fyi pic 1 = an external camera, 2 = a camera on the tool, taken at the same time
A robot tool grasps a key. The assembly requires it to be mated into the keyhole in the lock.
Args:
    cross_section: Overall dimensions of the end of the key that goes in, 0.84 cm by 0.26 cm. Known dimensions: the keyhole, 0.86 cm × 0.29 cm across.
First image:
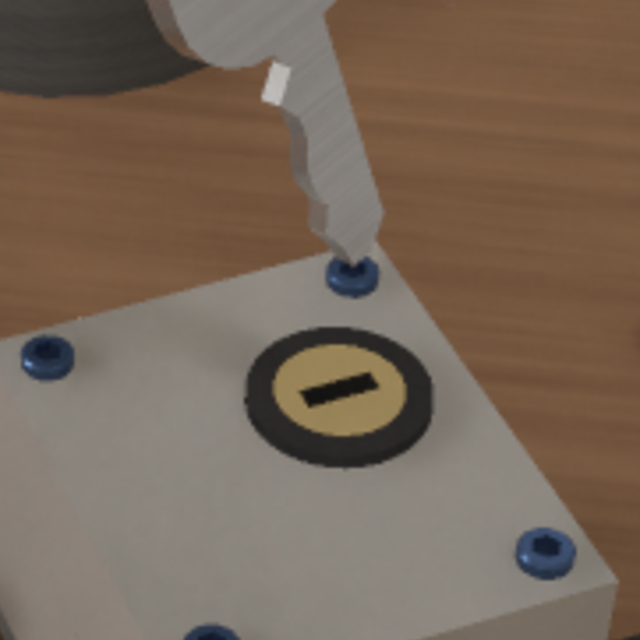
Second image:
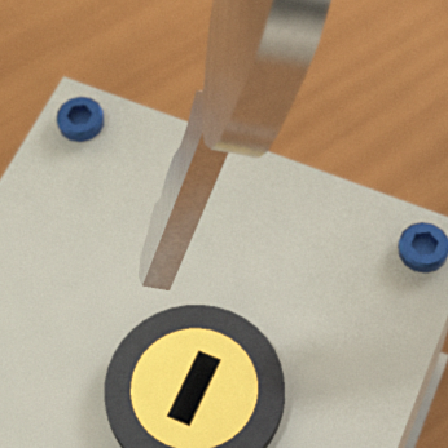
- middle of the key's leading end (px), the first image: (353, 254)
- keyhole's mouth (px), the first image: (339, 389)
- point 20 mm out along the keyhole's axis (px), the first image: (351, 254)
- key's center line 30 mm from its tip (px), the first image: (278, 17)
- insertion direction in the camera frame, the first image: [0.06, 0.71, 0.70]
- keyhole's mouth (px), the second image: (194, 387)
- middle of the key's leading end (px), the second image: (152, 268)
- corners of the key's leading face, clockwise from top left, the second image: (140, 255), (166, 260), (164, 281), (138, 276)
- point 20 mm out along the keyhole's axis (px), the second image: (184, 317)
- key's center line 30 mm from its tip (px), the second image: (232, 67)
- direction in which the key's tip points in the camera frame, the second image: [-0.25, 0.62, 0.75]
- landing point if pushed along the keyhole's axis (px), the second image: (168, 358)
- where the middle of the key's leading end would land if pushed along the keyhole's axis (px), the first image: (339, 419)
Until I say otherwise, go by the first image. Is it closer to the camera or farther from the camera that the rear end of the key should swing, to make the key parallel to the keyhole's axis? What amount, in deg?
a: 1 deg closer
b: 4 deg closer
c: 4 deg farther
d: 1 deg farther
b
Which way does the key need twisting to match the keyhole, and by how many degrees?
Clockwise, 21°
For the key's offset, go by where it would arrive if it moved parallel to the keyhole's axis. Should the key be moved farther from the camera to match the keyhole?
Yes
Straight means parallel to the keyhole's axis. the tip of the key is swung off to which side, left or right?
right
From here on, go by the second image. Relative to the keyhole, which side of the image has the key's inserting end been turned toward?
Left
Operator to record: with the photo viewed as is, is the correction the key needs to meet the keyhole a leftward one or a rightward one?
Rightward
